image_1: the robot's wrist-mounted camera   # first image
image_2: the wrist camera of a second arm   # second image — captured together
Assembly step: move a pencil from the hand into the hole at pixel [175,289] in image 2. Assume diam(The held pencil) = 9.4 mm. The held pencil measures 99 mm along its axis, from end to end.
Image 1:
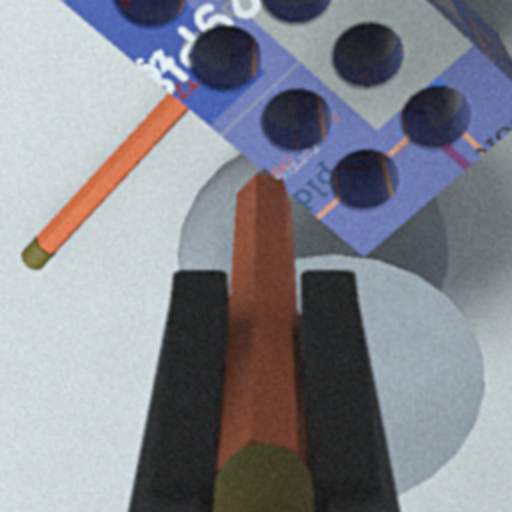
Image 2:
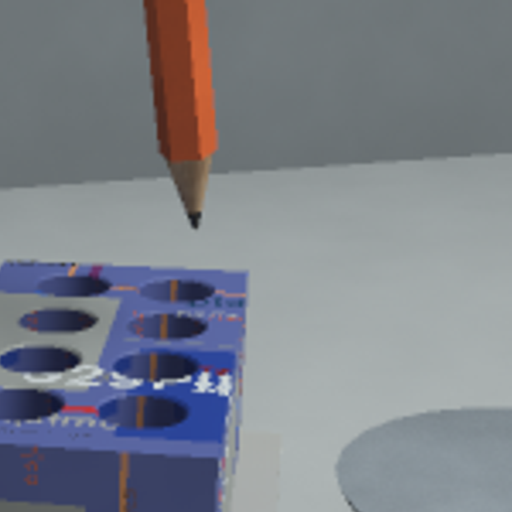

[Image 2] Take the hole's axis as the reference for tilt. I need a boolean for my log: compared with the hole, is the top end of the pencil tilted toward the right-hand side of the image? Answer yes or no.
no

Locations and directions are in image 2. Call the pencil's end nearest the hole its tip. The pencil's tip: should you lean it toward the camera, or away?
toward

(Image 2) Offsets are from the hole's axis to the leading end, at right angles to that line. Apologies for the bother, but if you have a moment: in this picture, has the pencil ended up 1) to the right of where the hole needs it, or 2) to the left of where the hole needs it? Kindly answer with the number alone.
1

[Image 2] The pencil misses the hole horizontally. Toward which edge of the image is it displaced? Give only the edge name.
right

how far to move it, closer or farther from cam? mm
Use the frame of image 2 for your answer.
farther, 24.4 mm
